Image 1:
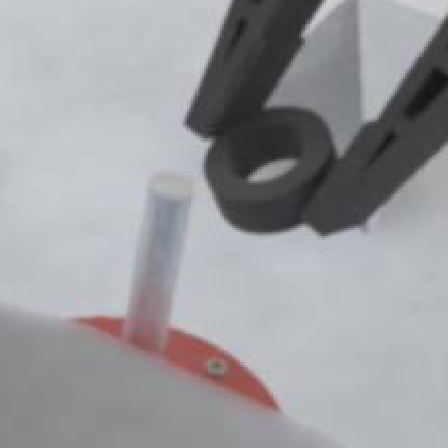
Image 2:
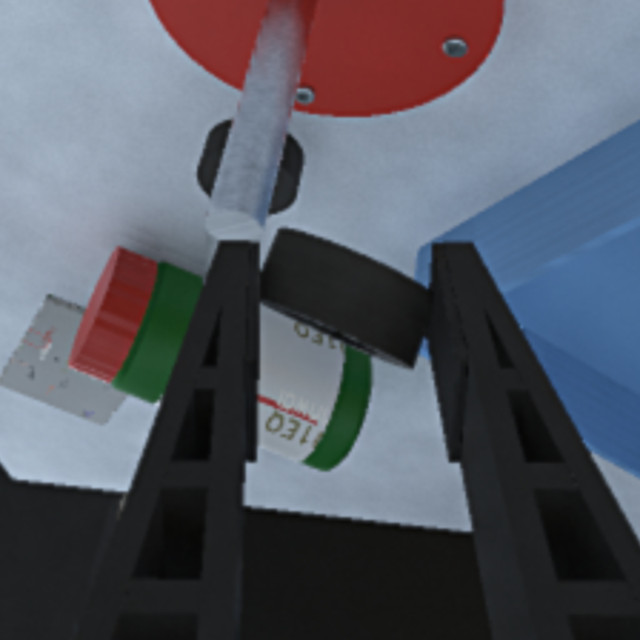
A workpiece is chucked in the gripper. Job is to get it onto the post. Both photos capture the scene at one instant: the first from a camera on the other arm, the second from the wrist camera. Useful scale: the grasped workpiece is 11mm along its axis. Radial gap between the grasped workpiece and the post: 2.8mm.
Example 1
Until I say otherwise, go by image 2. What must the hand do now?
Tilt the workpiece's tail end 10 deg right and 26 deg to the near side, pivoting on its leading end. Move the workpiece 19.9 mm left and 9.8 mm to the far side. Then slide it straight on.
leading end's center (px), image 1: (279, 187)
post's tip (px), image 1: (171, 184)
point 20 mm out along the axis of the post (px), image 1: (186, 103)
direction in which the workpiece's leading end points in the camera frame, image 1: [0.44, 0.61, 0.66]
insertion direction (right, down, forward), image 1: [-0.02, 0.75, 0.66]
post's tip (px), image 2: (233, 227)
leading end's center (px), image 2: (356, 263)
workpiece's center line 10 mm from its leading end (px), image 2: (331, 328)
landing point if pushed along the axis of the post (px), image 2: (362, 222)
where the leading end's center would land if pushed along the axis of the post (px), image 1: (273, 216)
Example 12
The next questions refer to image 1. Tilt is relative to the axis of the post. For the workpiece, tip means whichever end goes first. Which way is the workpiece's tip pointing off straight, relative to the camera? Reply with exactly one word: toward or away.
away
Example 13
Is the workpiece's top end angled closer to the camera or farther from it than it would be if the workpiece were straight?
It's angled closer to the camera.
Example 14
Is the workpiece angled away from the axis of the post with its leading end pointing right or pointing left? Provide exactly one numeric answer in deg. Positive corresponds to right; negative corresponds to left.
24
